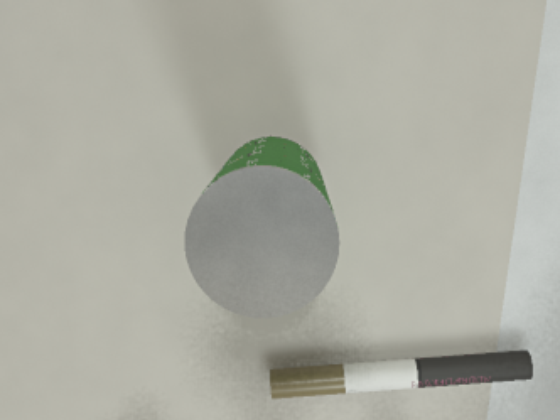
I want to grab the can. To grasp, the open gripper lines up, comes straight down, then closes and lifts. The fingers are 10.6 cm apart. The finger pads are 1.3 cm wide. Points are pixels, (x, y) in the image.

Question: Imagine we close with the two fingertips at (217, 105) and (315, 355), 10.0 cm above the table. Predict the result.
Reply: It's held firmly, and lifts cleanly.
